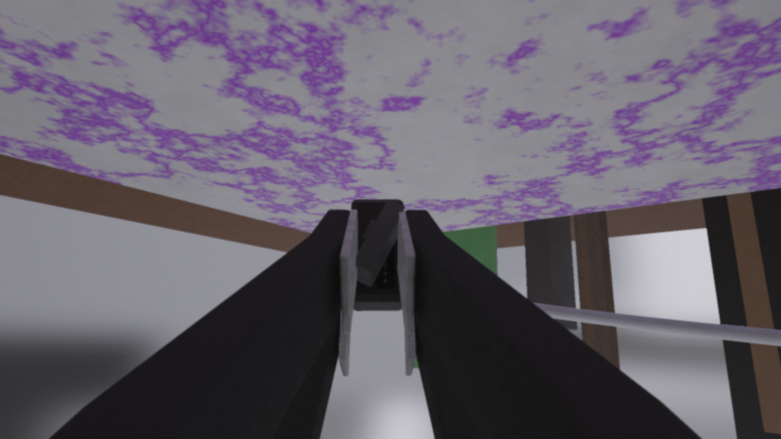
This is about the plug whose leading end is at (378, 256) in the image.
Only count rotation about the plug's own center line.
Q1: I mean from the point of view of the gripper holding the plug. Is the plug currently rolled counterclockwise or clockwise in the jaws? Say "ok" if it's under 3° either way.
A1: clockwise
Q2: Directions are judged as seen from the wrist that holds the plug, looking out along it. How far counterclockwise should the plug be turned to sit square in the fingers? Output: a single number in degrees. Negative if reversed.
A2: 27
